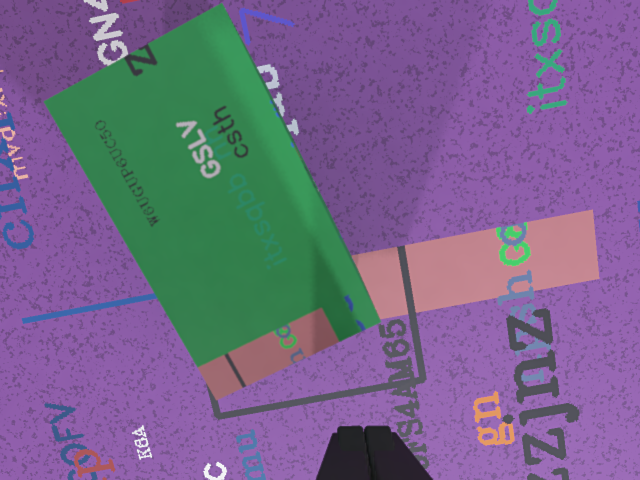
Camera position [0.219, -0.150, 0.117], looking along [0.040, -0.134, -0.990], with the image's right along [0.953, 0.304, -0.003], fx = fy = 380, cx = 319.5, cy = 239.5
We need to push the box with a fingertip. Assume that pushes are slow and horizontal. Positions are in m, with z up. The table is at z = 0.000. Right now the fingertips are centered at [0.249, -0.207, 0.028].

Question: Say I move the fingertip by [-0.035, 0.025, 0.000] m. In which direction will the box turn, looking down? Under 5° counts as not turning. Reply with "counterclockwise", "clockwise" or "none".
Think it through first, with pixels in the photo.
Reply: The push goes from [363, 438] to [260, 308].
In the photo, it goes mostly up.
The center of mass is at [245, 208].
The push's line passes left of the center of mass.
Pushing up, left of the center of mass, turns it clockwise.
Answer: clockwise

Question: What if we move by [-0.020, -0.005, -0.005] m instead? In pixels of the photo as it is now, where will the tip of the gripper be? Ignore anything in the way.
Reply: [283, 420]

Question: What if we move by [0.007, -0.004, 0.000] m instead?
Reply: [385, 460]
